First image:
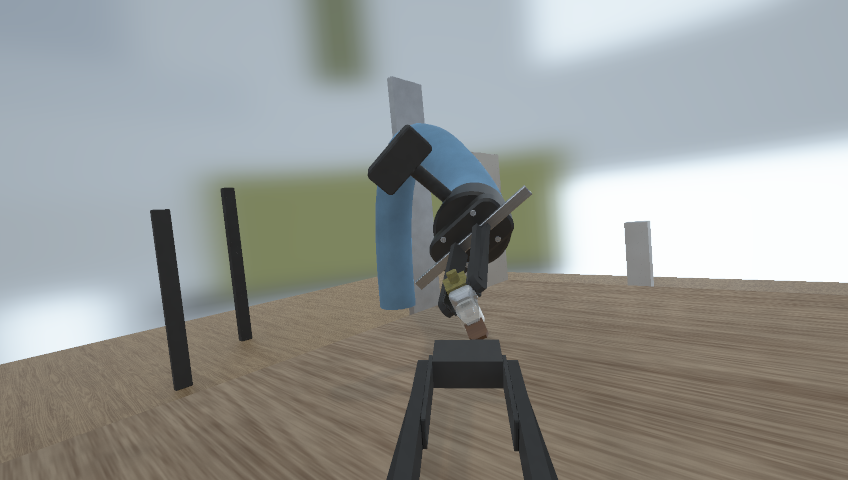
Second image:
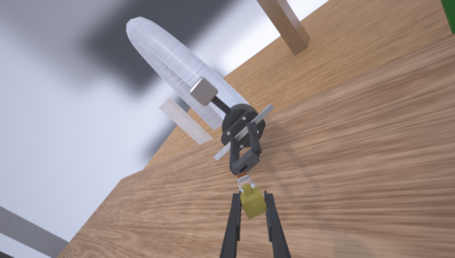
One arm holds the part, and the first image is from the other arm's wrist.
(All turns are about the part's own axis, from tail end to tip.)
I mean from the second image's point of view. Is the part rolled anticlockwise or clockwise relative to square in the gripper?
anticlockwise
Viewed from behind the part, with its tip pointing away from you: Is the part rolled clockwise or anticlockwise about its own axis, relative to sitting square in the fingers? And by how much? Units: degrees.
21 degrees anticlockwise
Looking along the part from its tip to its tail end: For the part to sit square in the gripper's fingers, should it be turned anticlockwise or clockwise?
anticlockwise
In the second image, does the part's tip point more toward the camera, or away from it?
away
